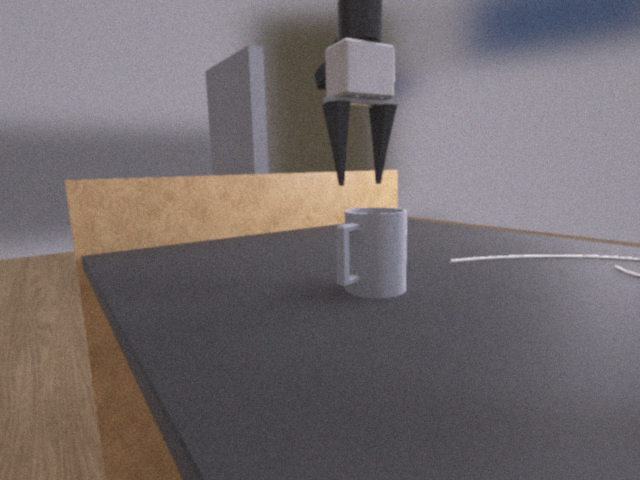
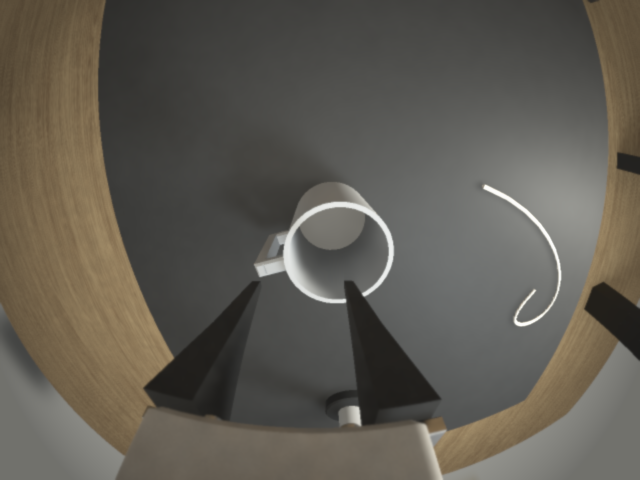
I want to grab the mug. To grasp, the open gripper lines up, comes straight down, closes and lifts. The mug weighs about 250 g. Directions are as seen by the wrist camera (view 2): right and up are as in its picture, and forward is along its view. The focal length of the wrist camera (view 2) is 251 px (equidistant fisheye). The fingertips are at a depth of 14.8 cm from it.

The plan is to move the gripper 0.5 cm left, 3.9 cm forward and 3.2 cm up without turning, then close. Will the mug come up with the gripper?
Yes

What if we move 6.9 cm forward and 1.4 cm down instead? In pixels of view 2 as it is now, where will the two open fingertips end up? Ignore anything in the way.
[279, 286] and [336, 286]

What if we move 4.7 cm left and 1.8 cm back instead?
[178, 285] and [259, 288]

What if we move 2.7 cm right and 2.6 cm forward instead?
[307, 278] and [377, 276]

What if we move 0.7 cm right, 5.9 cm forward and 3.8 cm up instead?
[285, 226] and [346, 226]
